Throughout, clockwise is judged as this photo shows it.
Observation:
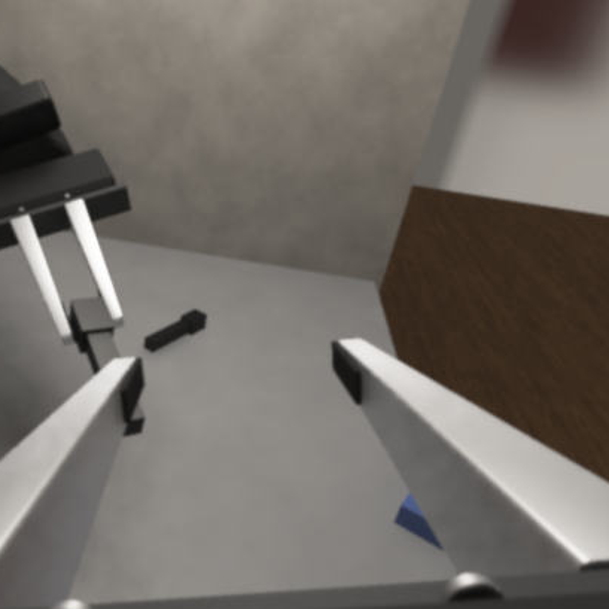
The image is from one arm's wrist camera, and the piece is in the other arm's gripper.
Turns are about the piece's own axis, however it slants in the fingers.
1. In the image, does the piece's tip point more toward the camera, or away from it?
Toward

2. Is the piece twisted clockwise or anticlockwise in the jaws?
Clockwise

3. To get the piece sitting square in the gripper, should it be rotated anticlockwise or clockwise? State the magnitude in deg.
Anticlockwise, 17 deg
